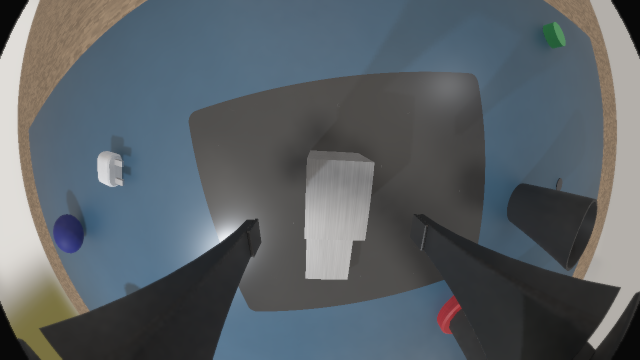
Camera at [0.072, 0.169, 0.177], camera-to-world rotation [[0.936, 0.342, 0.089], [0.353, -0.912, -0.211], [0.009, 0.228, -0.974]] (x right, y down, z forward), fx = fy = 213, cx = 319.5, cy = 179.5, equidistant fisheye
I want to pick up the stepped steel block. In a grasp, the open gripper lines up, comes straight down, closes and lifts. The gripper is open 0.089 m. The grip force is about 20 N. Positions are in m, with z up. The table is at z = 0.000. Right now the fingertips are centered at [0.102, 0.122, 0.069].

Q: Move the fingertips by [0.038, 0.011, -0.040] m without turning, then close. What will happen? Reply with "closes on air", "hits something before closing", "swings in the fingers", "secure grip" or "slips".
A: hits something before closing
